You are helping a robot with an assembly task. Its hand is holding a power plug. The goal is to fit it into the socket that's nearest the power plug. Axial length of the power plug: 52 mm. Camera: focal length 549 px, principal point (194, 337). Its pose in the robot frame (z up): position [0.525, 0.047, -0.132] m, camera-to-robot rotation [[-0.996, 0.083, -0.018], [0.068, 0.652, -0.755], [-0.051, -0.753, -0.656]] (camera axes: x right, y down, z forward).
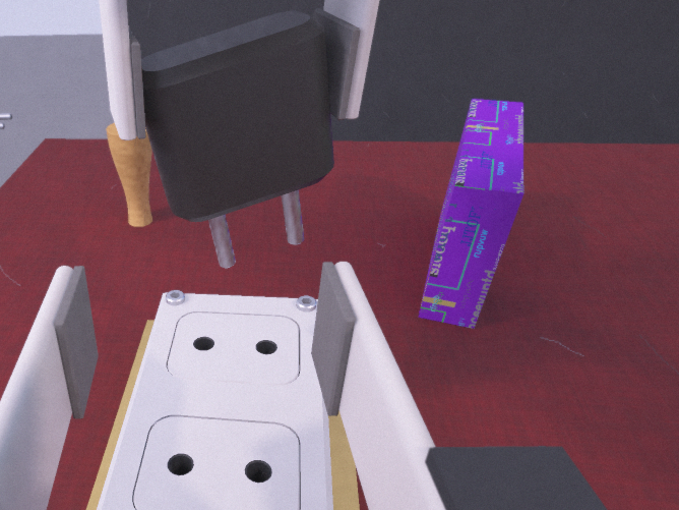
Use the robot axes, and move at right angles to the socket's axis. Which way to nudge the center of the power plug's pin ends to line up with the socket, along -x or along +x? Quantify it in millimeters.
+x, 7.1 mm

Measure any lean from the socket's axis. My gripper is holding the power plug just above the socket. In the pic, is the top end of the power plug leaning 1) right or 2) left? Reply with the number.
2

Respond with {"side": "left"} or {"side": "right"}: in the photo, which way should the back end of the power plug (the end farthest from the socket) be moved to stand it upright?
{"side": "right"}

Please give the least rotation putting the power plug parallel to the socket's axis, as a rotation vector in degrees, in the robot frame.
[0, -11, 0]

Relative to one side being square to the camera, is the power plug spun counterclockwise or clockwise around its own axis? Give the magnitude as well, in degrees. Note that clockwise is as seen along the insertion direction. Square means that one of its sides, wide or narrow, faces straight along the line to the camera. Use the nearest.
counterclockwise, 13°

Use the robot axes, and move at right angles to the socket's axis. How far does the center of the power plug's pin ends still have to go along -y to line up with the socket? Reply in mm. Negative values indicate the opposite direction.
1.2

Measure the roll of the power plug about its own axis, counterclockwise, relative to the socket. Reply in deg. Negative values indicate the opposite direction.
21

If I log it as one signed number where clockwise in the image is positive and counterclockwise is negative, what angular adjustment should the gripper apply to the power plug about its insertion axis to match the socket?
21°

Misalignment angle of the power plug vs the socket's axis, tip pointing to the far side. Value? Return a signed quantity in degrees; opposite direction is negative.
1

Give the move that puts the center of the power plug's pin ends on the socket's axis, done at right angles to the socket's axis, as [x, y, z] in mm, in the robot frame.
[7.1, -1.2, 0.0]

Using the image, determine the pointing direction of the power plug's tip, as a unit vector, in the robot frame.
[-0.18, 0.01, -0.98]

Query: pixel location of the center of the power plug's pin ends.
(262, 252)

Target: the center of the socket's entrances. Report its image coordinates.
(234, 345)

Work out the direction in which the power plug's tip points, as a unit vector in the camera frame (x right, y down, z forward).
[0.23, 0.73, 0.64]

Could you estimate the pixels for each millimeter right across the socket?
3.3

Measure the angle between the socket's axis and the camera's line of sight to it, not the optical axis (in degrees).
48°

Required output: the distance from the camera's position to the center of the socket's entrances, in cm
16.7 cm

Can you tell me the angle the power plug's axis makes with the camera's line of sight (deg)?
57°

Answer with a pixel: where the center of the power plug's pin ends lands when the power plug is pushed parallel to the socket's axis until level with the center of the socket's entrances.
(258, 345)
